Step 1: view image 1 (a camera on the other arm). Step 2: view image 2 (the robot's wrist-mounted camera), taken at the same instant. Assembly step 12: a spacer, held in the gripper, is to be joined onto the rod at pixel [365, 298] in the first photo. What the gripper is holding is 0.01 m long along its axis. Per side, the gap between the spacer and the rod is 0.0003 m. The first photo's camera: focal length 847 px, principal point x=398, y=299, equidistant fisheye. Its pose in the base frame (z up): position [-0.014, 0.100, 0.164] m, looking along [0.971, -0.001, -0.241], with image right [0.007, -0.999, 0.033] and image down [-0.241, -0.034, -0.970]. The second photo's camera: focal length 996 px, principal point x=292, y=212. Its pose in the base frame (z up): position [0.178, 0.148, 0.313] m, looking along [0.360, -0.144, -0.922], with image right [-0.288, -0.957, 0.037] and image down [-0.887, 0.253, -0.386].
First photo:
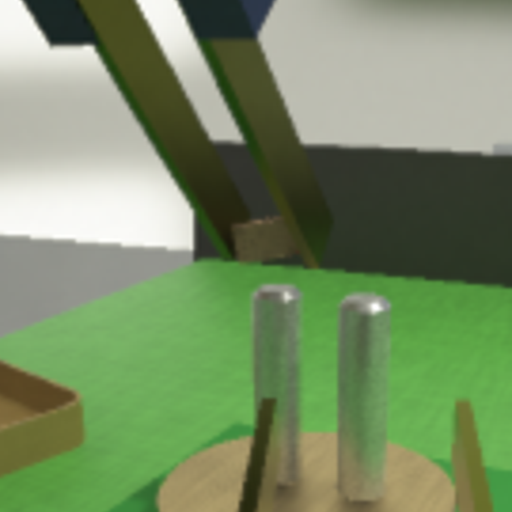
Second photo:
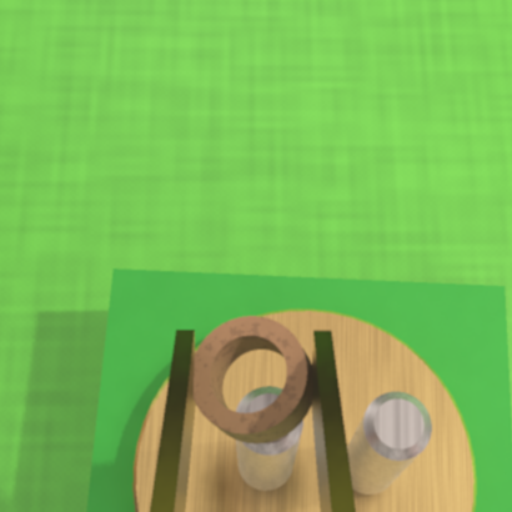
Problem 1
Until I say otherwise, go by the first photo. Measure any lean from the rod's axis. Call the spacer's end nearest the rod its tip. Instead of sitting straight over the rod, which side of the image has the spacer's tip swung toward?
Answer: Right
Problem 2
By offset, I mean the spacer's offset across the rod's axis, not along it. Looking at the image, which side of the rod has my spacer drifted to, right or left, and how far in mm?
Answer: Left, 24 mm
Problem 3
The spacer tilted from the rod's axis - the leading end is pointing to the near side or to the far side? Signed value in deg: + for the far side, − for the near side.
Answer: -6
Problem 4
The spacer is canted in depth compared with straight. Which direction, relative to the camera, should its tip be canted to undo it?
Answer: Away from the camera
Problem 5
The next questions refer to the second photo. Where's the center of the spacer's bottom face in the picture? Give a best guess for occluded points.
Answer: x=259, y=386
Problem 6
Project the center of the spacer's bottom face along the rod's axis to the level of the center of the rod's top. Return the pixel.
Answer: x=259, y=395
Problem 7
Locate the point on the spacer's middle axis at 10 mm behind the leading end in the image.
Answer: x=248, y=373
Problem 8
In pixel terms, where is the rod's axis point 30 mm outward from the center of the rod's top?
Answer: x=422, y=391
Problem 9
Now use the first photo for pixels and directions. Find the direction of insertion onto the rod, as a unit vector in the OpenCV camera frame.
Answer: [-0.03, 0.97, 0.24]
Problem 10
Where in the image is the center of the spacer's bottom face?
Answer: x=277, y=254
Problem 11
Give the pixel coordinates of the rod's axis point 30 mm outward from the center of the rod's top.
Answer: x=368, y=187
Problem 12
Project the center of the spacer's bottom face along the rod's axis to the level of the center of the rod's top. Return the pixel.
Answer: x=277, y=283
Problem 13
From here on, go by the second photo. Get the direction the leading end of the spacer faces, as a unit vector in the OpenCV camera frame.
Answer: [0.18, 0.39, 0.90]
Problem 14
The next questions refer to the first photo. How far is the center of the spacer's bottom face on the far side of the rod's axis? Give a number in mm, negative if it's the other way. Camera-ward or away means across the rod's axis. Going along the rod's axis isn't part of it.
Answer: 16
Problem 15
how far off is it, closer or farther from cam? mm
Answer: farther, 16 mm
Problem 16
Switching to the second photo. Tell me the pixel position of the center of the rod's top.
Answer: x=399, y=423
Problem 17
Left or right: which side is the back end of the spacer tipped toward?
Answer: Left
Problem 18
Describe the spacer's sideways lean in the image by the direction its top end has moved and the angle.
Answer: Left, 13°
